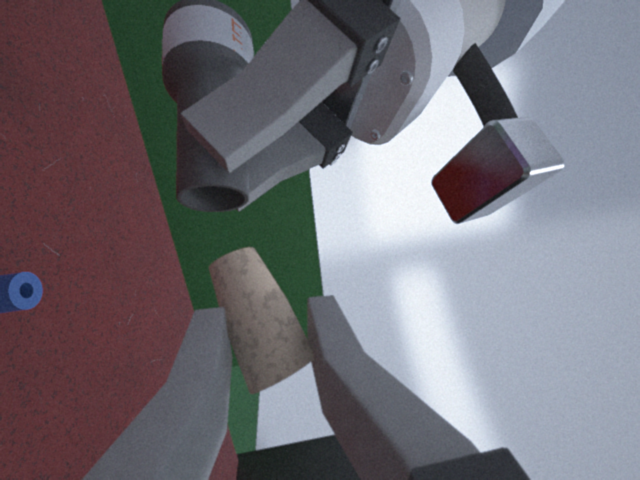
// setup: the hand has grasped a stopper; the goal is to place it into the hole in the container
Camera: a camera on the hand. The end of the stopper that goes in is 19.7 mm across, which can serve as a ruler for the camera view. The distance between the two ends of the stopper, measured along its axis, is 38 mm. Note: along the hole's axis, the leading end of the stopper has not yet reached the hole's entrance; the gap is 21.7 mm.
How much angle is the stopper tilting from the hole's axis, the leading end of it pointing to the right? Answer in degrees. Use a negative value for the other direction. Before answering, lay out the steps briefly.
Leading end at (232, 258)
30 mm back along its center line: (272, 348)
If it were straight, that would be at (236, 360)
The difference has a component of 36.5 px to the right
At about 3.55 px/mm, that's 36.5 / 3.55 = 10.3 mm
Its back end leans asin(10.3 / 30) = 20° that way, so its leading end points to the left
So: -20
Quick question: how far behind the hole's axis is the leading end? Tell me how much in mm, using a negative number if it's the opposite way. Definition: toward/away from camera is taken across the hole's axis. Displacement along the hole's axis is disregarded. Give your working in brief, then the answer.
Leading end at (232, 258), hole at (214, 199)
Gap along the axis ≈ 21.7 mm
Pushed straight in, it lands at (229, 195)
Its miss has a component of 4.2 px toward the viewer
Scale that way ≈ 1.25 px/mm
Offset = 4.2 / 1.25 = 3.4 mm
So: -3.4
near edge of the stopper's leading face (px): (232, 251)
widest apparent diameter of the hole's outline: 64 px
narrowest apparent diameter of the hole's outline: 25 px
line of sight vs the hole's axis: 66°
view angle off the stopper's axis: 76°
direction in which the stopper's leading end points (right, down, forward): [-0.45, -0.87, 0.19]
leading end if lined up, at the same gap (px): (215, 262)
